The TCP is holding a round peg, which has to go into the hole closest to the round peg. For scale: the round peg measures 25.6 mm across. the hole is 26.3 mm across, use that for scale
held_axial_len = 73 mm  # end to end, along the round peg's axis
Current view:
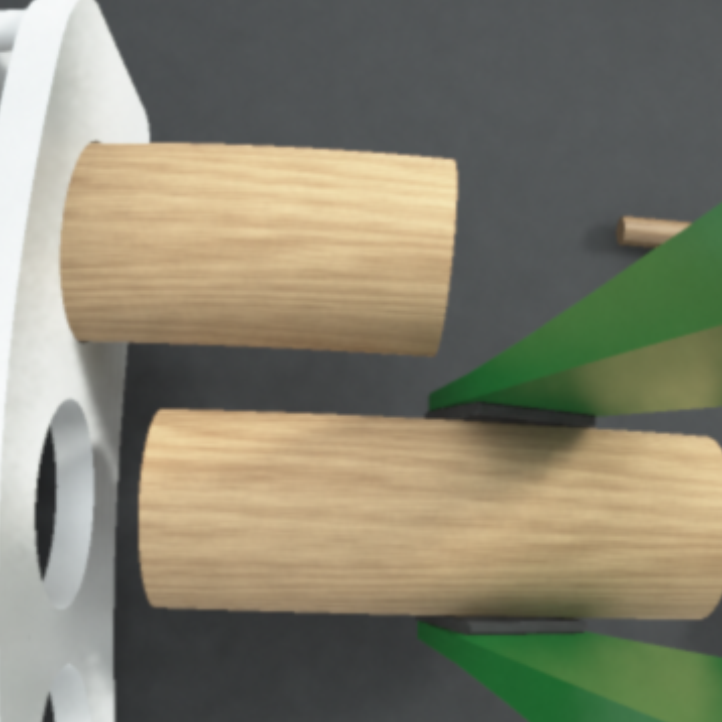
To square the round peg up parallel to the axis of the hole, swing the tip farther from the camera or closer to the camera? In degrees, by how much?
0 degrees
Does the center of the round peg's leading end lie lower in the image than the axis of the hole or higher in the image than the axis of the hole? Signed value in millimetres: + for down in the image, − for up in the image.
0.1
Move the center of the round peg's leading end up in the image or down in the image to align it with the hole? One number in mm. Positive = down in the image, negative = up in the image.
-0.1
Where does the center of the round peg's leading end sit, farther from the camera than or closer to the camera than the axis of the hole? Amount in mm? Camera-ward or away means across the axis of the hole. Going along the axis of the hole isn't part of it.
5.7 mm farther
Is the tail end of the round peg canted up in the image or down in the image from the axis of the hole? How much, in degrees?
1 degree up
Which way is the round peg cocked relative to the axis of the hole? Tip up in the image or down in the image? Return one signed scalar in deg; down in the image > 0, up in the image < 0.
1
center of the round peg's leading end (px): (159, 508)
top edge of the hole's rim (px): (73, 399)
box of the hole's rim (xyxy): [34, 398, 93, 609]
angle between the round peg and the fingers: 72 degrees
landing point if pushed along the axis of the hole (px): (79, 504)
